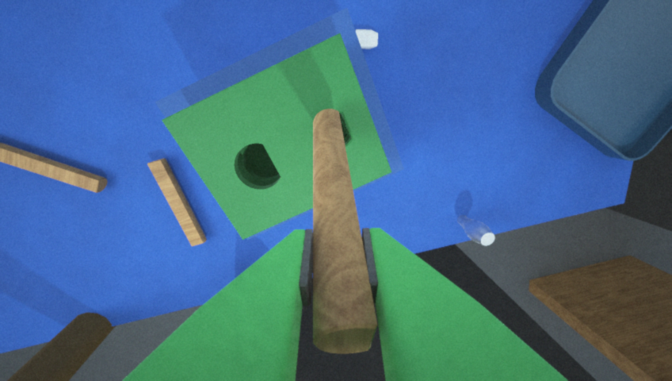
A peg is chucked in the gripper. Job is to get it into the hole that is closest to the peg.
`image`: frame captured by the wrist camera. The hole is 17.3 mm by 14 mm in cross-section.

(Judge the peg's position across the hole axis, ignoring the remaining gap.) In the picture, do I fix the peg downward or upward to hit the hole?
Fix it downward in the picture.
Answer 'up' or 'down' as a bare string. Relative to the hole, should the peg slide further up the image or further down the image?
down
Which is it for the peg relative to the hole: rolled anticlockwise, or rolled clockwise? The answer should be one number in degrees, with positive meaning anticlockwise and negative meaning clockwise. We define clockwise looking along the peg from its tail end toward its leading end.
-23
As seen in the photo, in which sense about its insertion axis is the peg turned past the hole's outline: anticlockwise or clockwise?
clockwise
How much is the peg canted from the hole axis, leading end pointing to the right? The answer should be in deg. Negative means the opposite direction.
1
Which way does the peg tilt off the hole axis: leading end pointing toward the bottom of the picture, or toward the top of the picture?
Up
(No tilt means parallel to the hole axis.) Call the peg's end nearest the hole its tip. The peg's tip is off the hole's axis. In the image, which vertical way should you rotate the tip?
Down
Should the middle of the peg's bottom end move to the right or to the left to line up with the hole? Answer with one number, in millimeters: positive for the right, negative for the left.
5
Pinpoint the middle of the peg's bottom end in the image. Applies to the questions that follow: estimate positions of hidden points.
(329, 123)
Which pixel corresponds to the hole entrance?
(337, 130)
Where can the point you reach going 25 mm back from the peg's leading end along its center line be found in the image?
(332, 153)
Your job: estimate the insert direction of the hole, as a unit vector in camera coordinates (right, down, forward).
[-0.10, -0.33, 0.94]
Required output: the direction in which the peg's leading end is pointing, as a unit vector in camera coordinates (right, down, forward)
[-0.07, -0.66, 0.75]
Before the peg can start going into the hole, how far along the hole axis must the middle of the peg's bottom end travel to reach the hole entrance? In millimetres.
Hard to tell from nearly end-on: probably 0 to 13 mm. A side view would help.
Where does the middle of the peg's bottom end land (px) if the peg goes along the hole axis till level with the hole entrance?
(328, 122)
